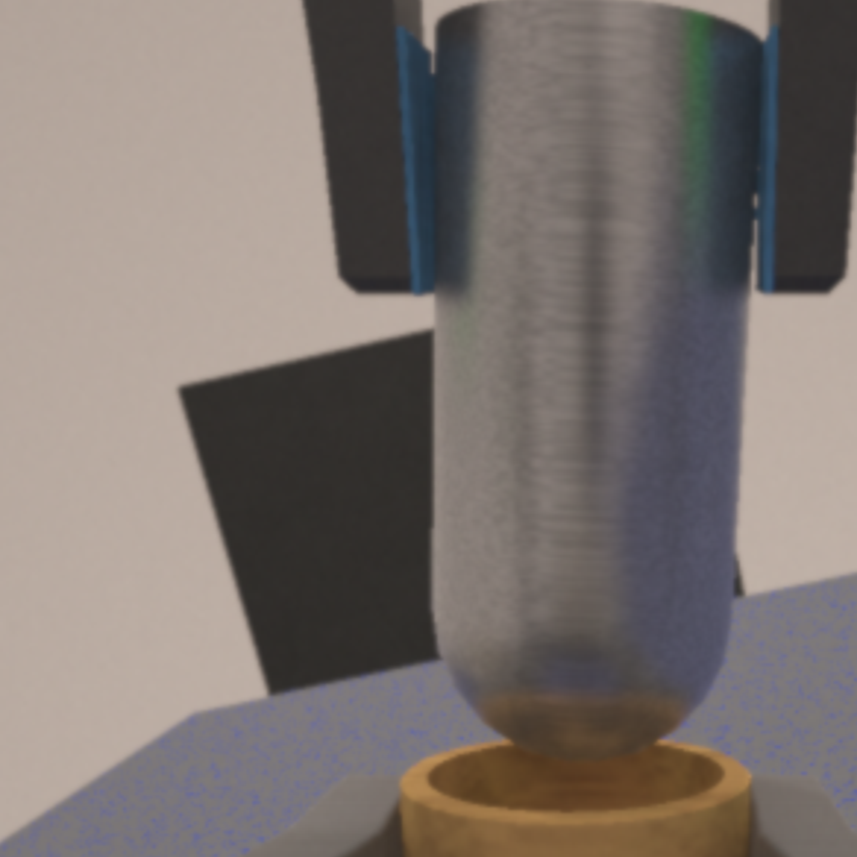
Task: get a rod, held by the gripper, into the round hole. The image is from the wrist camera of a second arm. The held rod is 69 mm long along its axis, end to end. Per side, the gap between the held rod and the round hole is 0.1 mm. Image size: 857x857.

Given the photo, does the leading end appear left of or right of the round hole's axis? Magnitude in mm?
0.4 mm right

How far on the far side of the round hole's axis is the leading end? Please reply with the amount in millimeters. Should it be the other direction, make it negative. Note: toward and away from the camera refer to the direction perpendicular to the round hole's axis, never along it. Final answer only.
+3.2

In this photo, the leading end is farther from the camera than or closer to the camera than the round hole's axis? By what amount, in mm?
3.2 mm farther

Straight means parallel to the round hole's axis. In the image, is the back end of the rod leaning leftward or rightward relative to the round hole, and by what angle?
Rightward, 3°

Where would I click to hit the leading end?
(579,755)

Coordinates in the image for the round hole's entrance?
(576,772)

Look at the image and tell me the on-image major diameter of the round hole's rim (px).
297

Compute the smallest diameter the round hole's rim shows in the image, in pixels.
73

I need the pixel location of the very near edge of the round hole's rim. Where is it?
(577,812)

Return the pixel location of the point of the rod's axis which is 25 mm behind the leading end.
(586,518)

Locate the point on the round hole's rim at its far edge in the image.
(576,739)

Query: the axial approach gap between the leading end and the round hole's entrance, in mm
1.1

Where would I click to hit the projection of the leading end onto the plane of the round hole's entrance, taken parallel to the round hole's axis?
(579,764)

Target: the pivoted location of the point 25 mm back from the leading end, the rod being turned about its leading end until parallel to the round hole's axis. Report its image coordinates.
(575,517)

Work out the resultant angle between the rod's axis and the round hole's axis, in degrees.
3
